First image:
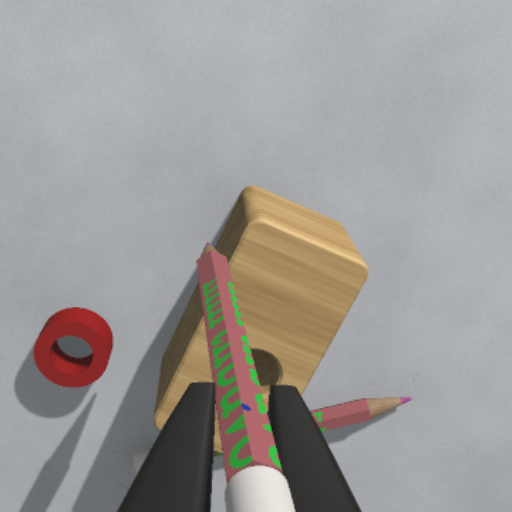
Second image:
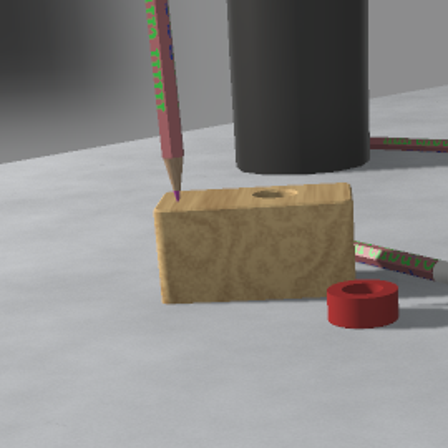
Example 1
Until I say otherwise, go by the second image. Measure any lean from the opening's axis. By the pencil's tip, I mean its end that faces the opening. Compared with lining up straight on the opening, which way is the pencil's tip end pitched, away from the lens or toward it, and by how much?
Toward the lens, 4°

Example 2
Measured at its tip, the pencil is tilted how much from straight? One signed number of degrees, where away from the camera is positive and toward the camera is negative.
-4°

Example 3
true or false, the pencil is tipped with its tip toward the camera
true

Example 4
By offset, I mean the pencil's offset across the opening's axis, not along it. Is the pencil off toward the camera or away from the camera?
toward the camera

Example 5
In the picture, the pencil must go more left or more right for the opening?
More right
